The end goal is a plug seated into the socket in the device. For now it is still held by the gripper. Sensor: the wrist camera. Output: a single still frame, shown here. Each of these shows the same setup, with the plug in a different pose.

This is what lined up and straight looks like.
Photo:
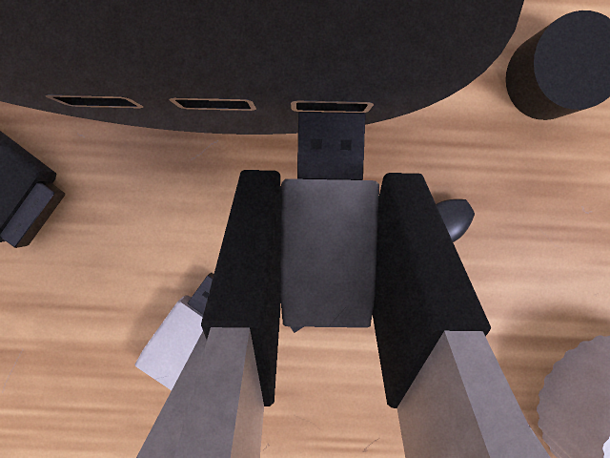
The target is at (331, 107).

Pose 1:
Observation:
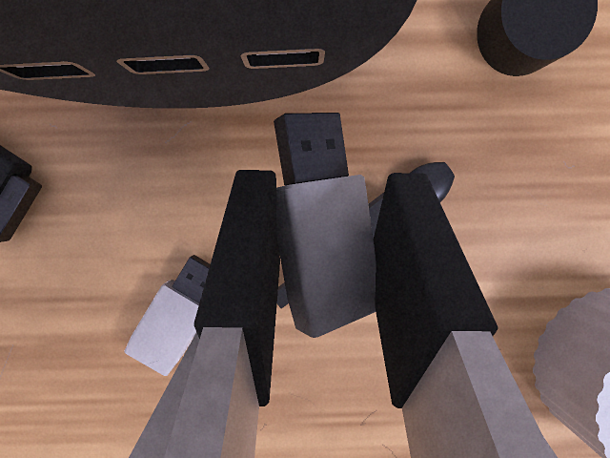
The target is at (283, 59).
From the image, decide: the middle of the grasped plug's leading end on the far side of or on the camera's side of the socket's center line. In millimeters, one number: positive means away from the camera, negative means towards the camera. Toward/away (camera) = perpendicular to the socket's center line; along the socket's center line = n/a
-0.1
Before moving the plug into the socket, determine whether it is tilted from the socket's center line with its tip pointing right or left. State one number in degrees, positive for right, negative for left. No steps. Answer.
-6
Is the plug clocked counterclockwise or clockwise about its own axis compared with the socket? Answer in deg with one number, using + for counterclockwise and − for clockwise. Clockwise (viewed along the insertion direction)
-31
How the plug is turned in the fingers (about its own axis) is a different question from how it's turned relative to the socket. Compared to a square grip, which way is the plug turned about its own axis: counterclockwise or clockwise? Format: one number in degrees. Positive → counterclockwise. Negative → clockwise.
-31
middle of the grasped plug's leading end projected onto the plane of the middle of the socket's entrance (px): (304, 57)
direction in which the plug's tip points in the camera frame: [-0.16, -0.98, -0.11]

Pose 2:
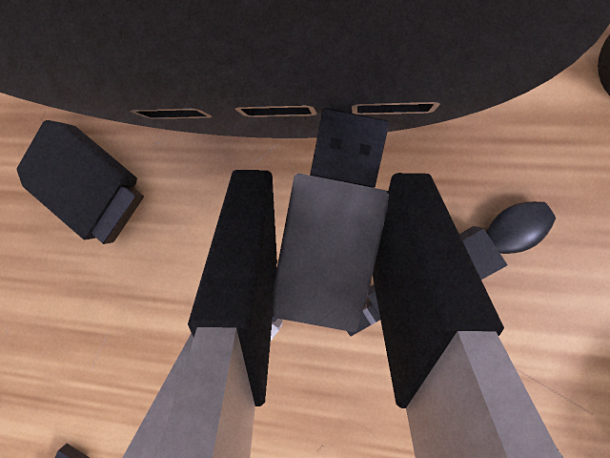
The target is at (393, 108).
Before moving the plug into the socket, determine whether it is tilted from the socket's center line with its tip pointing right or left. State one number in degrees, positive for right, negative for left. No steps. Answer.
+10
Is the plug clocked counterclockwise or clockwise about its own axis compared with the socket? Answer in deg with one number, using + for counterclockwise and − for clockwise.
-10
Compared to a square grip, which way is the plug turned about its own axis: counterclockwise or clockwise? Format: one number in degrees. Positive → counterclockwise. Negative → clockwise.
0
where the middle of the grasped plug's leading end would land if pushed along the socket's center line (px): (355, 109)
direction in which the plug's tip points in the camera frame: [0.19, -0.97, -0.13]

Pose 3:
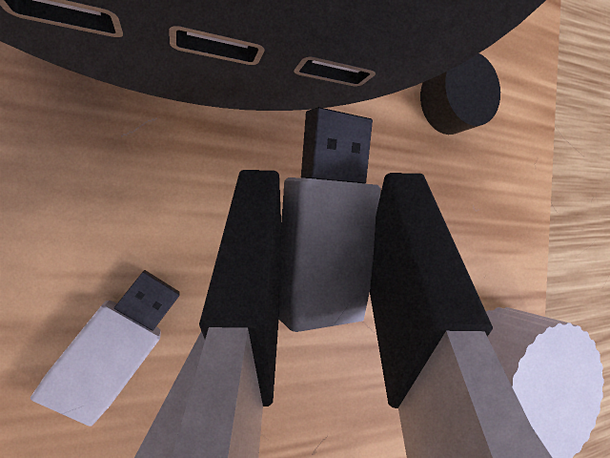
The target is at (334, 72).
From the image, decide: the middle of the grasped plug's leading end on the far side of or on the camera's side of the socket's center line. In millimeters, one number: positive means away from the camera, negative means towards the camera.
-1.9
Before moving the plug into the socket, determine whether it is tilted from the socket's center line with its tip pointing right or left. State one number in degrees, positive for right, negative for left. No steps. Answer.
+4
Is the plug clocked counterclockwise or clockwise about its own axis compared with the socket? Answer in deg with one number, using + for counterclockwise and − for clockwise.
-8
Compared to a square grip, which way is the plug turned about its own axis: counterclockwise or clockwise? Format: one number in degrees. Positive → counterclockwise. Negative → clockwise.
-28
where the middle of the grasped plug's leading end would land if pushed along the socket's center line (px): (341, 67)
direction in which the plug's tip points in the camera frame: [0.08, -0.99, -0.13]

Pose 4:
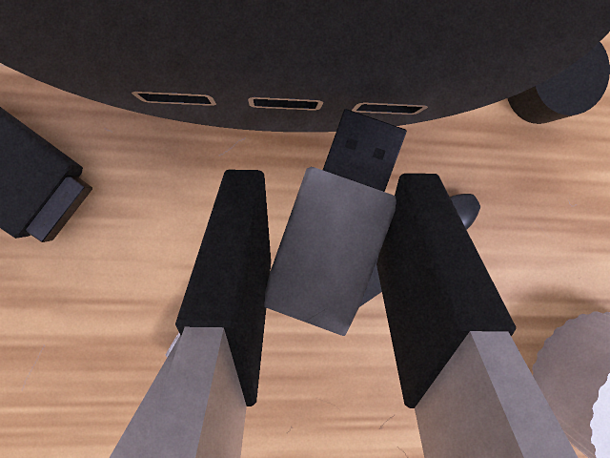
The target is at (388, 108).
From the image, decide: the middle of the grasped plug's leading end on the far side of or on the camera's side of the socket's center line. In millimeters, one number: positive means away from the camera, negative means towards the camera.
-8.1
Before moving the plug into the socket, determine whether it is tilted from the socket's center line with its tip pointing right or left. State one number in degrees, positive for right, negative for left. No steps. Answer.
+18
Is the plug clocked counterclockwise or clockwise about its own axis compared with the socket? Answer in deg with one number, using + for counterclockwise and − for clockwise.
+9
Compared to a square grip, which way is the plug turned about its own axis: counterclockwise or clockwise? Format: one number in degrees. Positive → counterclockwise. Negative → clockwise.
+4
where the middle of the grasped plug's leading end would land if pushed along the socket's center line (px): (375, 97)
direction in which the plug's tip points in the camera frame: [0.34, -0.94, -0.05]

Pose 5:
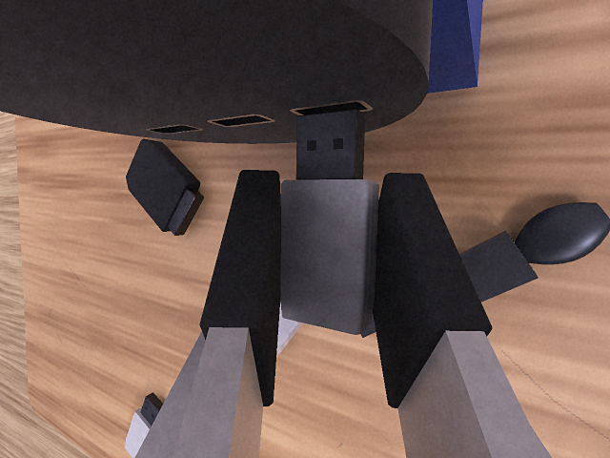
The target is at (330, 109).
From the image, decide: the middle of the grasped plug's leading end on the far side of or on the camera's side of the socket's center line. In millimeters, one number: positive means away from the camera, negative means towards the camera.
-0.2
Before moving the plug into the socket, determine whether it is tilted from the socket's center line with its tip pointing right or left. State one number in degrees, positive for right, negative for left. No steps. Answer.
0
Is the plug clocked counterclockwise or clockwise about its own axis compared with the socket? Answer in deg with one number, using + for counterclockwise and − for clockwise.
0
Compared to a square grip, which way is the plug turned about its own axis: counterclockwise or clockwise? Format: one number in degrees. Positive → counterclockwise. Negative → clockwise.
+30
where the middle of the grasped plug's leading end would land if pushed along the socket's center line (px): (330, 109)
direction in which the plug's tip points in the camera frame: [0.02, -1.00, -0.09]
